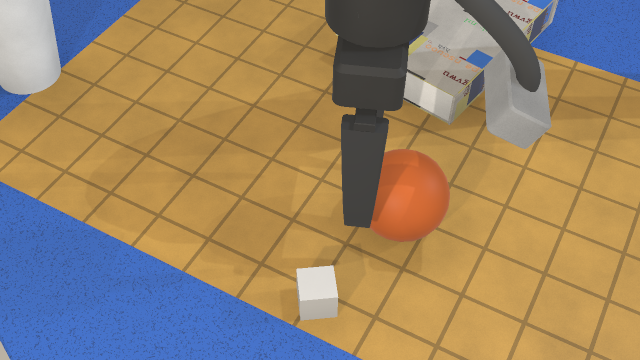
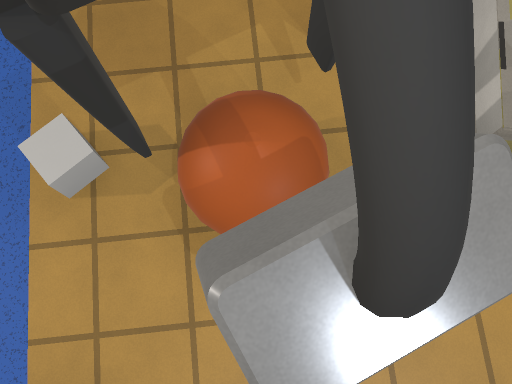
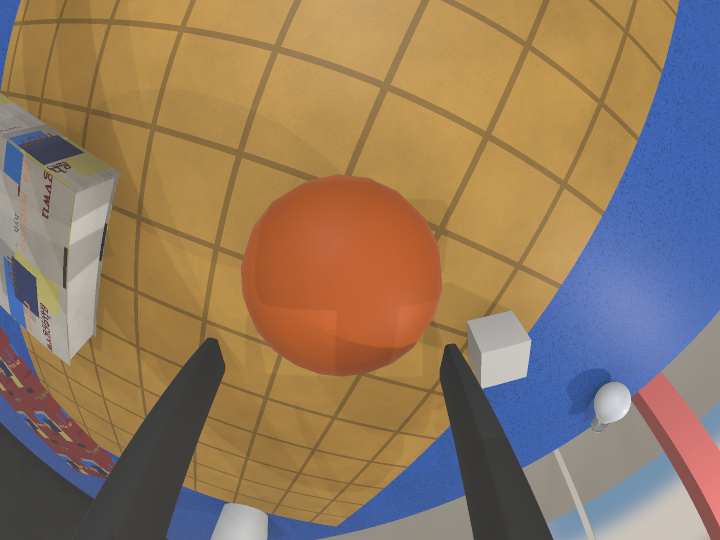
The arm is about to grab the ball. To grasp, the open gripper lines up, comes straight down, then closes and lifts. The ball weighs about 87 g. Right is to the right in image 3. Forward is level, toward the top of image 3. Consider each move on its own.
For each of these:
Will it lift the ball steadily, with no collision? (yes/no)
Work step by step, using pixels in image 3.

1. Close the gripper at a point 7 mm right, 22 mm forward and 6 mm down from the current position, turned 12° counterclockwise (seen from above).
Open fingertips: (238, 315) and (469, 278)
Their height above the table: 35 mm
Way in: clear.
The fingers overlap it by 30 mm from their tips.
Width at the pads: 64 mm
Once gripped, the pads press on it about 10° from head-on.
Weight: about 87 g
Center of mass: (341, 275), 7 mm horizontally from the middle of where it's gripped
The pads can hold that.
Answer: yes

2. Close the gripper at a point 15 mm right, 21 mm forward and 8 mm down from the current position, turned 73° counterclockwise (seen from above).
Open fingertips: (339, 379) and (415, 184)
Their height above the table: 33 mm
Way in: clear.
The fingers overlap it by 32 mm from their tips.
Width at the pads: 63 mm
Once gripped, the pads press on it about 15° from head-on.
Weight: about 87 g
Center of mass: (341, 275), 12 mm horizontally from the middle of where it's gripped
The pads can hold that.
Answer: yes
